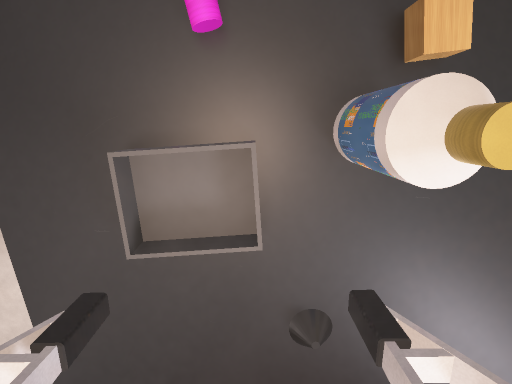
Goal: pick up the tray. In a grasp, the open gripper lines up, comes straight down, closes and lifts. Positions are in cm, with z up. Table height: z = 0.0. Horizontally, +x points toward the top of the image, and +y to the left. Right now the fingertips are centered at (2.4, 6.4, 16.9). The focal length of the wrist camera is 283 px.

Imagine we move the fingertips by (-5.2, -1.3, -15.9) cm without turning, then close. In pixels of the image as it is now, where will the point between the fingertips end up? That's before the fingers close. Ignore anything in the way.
(256, 251)

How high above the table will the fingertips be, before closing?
1.0 cm

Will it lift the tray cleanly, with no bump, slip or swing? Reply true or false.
false
